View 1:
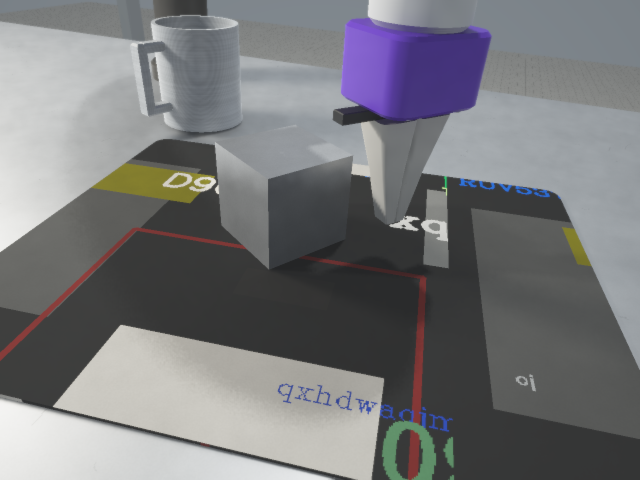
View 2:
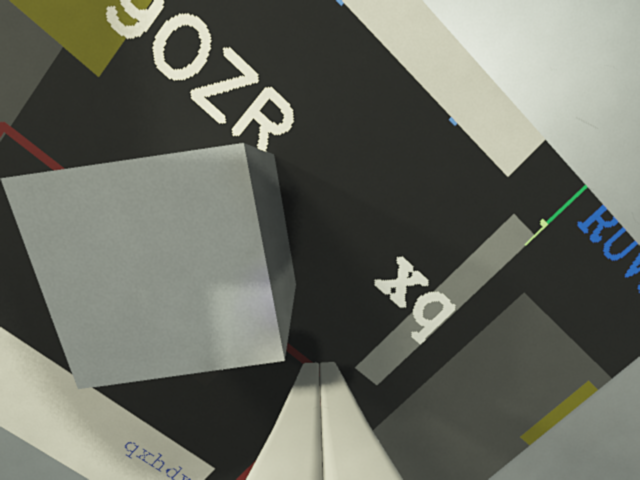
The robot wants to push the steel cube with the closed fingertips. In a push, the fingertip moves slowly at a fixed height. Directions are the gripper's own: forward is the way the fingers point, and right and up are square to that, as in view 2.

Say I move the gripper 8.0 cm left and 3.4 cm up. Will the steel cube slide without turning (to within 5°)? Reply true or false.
false
